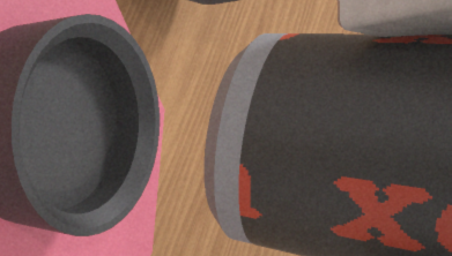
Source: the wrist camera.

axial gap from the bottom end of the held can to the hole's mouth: 22 mm
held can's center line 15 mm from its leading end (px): (371,152)
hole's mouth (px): (93,126)
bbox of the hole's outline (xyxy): [29, 36, 148, 215]
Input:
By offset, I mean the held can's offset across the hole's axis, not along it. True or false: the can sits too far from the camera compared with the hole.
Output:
True
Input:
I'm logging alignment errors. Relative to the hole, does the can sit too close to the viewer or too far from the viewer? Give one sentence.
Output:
It sits too far from the viewer.
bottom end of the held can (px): (238,136)
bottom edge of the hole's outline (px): (90,215)
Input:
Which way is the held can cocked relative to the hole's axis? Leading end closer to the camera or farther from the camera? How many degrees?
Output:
10 deg closer
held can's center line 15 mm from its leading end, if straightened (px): (366,140)
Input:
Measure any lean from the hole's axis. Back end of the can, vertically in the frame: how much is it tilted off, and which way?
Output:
5°, down
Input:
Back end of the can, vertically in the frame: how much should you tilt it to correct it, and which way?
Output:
5°, up
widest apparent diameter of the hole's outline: 179 px
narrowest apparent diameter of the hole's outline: 119 px
